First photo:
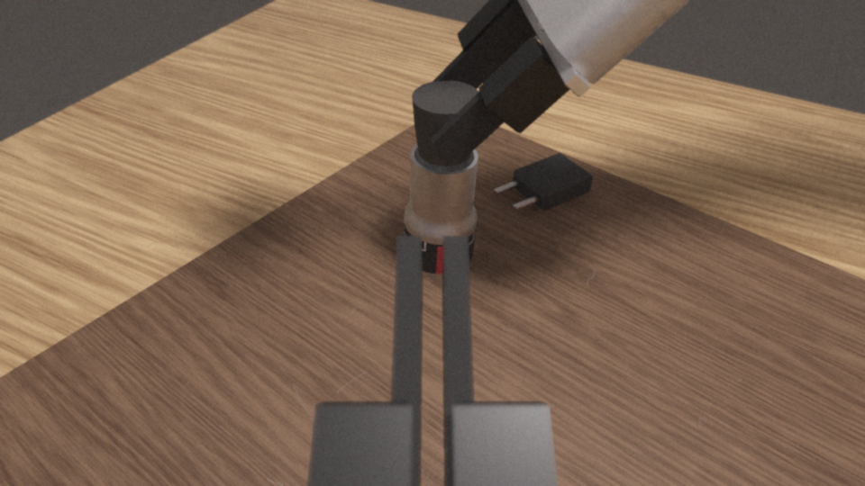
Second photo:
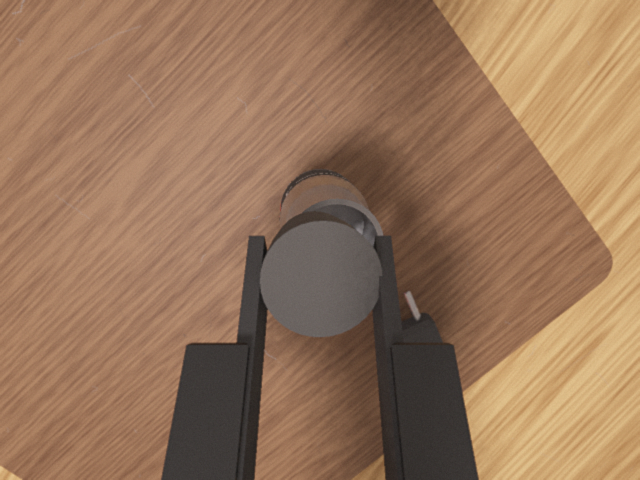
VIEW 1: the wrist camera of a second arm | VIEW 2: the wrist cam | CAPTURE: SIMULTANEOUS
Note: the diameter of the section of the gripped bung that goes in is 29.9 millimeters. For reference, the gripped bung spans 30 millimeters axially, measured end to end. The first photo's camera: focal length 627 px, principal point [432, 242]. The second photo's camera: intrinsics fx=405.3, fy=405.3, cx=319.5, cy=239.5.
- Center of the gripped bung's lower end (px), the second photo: [313, 250]
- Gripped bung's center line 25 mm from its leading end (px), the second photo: [320, 275]
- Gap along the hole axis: 8 mm
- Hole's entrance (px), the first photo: [444, 154]

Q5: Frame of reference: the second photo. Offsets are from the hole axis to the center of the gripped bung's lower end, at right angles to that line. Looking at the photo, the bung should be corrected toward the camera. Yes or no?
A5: No
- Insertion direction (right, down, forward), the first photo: [-0.04, 0.75, 0.66]
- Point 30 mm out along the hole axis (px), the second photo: [348, 278]

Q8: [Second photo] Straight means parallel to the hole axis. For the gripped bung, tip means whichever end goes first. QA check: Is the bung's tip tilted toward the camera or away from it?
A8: The tip is tilted 2° away from the camera.

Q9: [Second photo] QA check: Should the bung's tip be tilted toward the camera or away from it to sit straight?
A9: The tip should be tilted 2° toward the camera.
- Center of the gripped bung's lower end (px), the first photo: [445, 150]
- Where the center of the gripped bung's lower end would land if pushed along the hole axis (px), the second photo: [312, 244]
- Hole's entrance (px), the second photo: [335, 247]
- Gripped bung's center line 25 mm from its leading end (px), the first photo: [446, 105]

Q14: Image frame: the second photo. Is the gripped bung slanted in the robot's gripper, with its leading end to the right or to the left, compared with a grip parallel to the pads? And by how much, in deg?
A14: Left, 5°
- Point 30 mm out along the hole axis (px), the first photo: [447, 101]
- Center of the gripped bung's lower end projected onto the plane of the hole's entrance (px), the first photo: [444, 164]
